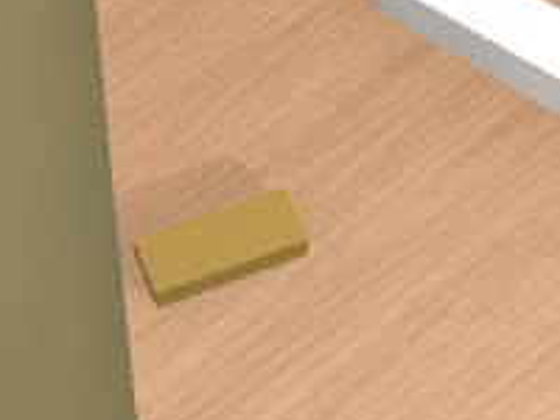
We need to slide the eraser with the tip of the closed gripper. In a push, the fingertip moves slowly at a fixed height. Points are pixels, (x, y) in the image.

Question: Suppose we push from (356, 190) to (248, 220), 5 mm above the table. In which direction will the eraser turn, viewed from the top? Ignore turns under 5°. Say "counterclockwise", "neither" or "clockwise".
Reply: counterclockwise
